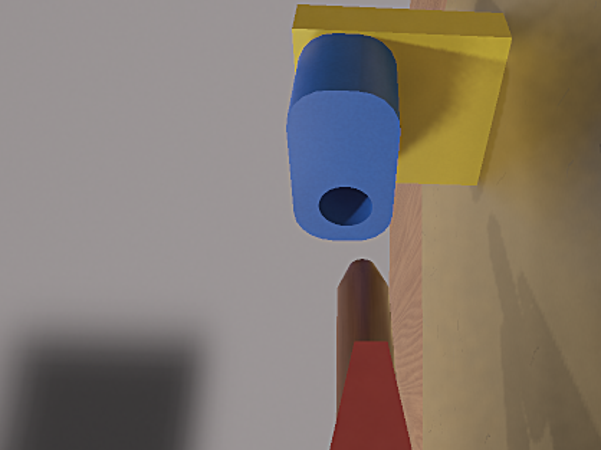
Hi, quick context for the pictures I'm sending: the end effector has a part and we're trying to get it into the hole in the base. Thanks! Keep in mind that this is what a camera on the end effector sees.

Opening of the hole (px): (345, 207)
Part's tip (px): (362, 268)
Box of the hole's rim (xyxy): [318, 186, 372, 225]
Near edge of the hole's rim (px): (346, 186)
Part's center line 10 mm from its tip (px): (363, 301)
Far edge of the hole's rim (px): (345, 225)
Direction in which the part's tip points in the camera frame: [-0.04, -0.69, 0.72]
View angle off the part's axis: 46 degrees
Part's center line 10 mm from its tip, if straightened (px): (361, 302)
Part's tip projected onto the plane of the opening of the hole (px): (363, 213)
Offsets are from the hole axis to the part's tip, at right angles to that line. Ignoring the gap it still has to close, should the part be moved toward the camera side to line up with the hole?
Yes
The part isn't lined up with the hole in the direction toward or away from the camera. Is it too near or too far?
Too far
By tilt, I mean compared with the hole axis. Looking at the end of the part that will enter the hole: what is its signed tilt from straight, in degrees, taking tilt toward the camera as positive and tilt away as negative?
-4°
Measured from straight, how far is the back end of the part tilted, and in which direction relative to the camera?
4°, toward the camera
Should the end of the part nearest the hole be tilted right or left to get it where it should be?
right
